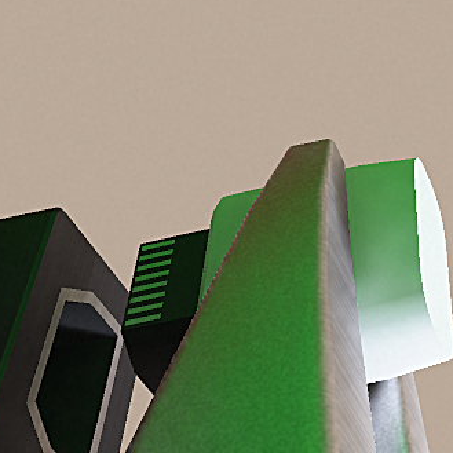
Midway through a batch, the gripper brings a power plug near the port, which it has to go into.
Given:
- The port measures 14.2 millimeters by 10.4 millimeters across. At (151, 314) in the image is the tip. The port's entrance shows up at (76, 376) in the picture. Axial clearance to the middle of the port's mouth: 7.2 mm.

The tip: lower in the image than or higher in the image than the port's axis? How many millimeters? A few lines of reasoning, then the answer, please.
Tip at (151, 314), port at (76, 376)
Gap along the axis ≈ 7.2 mm
Pushed straight in, it lands at (84, 326)
Its miss has a component of 48.4 px up in the image
Scale that way ≈ 11.08 px/mm
Offset = 48.4 / 11.08 = 4.4 mm
Final answer: 4.4 mm higher

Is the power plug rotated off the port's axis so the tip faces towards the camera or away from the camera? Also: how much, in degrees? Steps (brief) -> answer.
Tip at (151, 314)
20 mm back along its center line: (344, 272)
If it were straight, that would be at (344, 277)
The difference has a component of 0.5 px away from the camera
At about 2.91 px/mm, that's 0.5 / 2.91 = 0.2 mm
Its tail end leans asin(0.2 / 20) = 1° that way, so its tip points towards the camera
Final answer: 1° towards

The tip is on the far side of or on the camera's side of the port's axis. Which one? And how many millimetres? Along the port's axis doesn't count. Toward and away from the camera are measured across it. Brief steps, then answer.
Tip at (151, 314), port at (76, 376)
Gap along the axis ≈ 7.2 mm
Pushed straight in, it lands at (84, 326)
Its miss has a component of 9.6 px away from the camera
Scale that way ≈ 5.56 px/mm
Offset = 9.6 / 5.56 = 1.7 mm
Final answer: 1.7 mm to the far side

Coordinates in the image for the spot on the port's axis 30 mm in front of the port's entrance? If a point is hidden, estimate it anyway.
(375, 323)

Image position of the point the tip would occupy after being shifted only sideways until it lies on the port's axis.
(145, 364)
